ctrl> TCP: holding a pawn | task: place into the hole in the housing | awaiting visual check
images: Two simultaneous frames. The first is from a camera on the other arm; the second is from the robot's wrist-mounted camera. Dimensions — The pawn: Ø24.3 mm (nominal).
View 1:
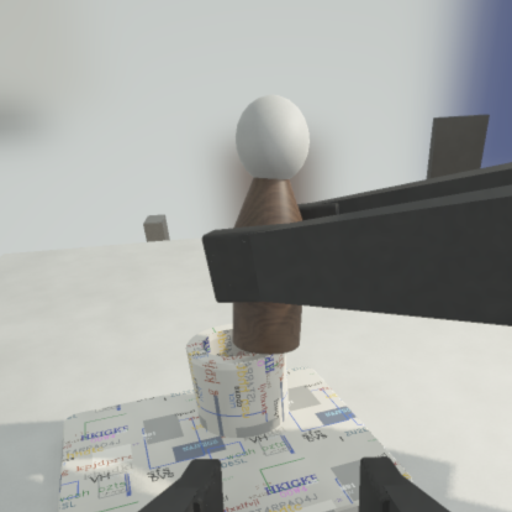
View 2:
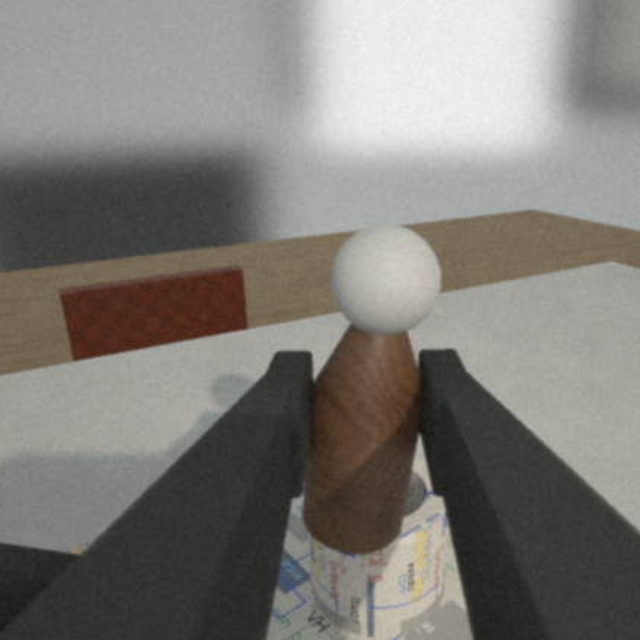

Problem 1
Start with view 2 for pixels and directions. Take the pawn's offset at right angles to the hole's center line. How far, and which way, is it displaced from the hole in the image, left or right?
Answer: 6.7 mm left
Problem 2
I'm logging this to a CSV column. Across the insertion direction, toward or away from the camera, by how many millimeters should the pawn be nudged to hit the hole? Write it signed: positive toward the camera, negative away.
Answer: -16.1
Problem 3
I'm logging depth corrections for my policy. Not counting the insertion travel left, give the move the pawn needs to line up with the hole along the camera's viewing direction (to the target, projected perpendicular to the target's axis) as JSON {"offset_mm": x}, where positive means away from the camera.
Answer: {"offset_mm": 16.1}
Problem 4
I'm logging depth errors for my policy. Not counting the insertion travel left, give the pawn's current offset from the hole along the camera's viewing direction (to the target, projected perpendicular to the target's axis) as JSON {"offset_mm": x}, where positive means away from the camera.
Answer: {"offset_mm": -16.1}
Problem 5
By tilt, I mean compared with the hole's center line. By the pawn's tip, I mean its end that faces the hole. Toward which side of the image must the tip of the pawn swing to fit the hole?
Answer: Right
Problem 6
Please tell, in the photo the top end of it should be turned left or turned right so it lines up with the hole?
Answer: left
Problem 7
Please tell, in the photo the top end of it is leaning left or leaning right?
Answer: right
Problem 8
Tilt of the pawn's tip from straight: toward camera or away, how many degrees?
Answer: Away, 3°
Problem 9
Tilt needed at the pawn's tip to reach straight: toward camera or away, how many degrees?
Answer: Toward, 3°
